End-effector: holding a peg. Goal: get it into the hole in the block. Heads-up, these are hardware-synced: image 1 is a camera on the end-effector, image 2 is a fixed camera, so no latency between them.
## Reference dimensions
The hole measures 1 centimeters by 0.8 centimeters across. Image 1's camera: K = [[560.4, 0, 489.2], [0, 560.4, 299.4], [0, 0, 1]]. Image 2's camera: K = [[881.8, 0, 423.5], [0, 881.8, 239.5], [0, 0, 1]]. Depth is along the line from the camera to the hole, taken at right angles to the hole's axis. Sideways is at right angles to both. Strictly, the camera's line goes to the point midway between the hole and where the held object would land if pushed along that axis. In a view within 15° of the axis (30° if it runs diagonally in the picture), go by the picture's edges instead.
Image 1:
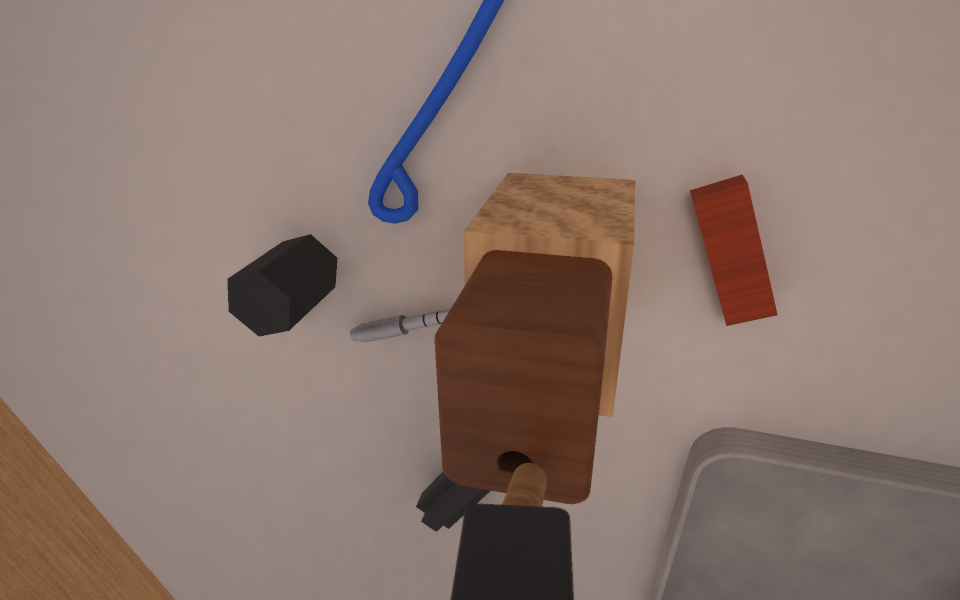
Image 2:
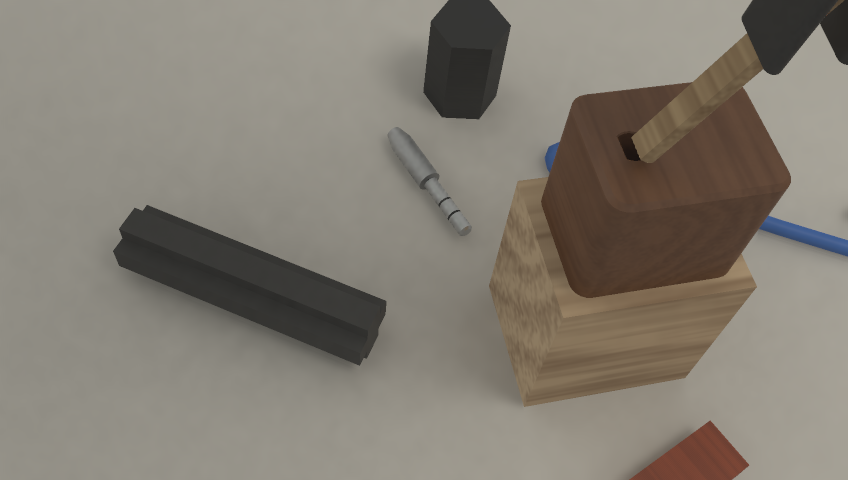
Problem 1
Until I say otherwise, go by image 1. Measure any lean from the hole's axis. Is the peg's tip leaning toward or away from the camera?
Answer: It's leaning away from the camera.
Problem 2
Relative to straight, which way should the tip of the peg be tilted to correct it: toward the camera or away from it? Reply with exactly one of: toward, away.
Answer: toward
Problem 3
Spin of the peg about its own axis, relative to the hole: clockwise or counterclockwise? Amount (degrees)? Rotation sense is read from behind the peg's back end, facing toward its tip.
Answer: counterclockwise, 1°
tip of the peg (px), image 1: (529, 479)
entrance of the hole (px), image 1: (515, 466)
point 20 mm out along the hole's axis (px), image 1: (500, 524)
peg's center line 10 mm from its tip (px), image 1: (525, 493)
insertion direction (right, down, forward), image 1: [0.23, -0.46, 0.86]
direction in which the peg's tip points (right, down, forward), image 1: [0.17, -0.04, 0.98]
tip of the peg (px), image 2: (641, 150)
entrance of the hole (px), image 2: (632, 145)
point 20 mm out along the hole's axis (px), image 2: (653, 97)
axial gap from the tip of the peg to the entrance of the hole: 4 mm
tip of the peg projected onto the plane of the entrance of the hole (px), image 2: (637, 158)
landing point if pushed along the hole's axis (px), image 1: (532, 469)
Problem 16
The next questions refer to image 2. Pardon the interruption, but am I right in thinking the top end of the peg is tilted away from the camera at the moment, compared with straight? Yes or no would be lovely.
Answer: Yes
